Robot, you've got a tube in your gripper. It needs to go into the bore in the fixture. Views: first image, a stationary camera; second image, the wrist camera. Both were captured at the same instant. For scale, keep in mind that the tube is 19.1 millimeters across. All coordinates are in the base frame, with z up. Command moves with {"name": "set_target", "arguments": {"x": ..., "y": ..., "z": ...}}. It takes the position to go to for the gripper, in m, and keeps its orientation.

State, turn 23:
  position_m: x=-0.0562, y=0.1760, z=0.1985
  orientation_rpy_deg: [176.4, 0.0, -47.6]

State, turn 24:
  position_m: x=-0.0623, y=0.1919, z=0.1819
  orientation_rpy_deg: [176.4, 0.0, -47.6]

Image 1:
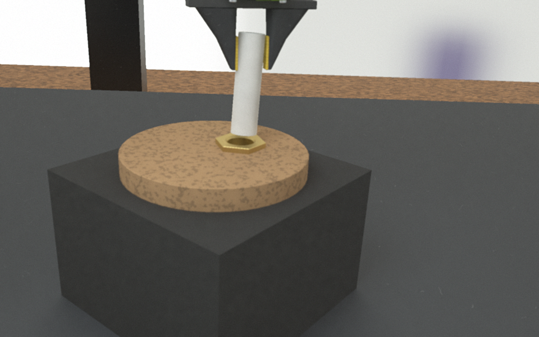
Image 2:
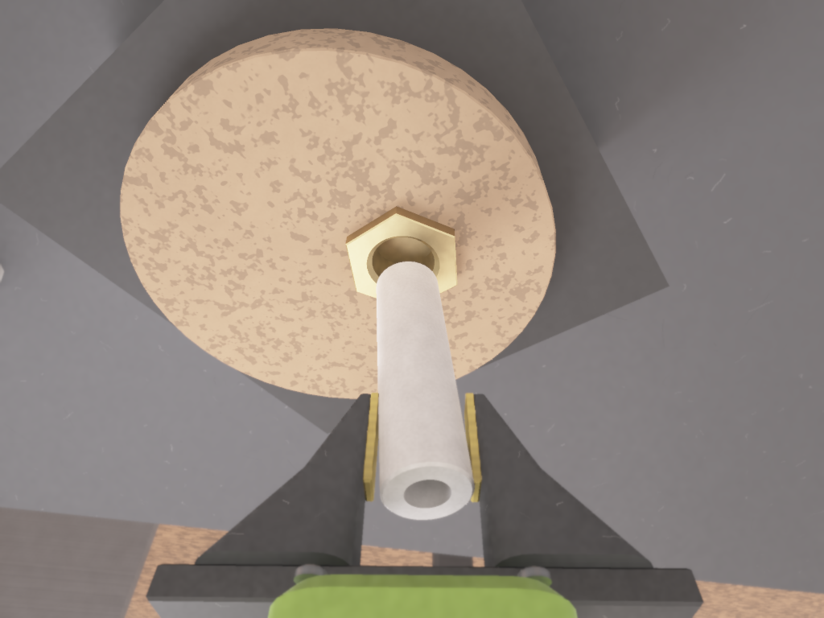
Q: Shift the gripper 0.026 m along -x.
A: {"name": "set_target", "arguments": {"x": -0.0883, "y": 0.1919, "z": 0.1819}}

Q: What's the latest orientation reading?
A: [176.4, 0.0, -47.6]

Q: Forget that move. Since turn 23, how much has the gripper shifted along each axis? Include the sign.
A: x=-0.0061, y=0.0159, z=-0.0166
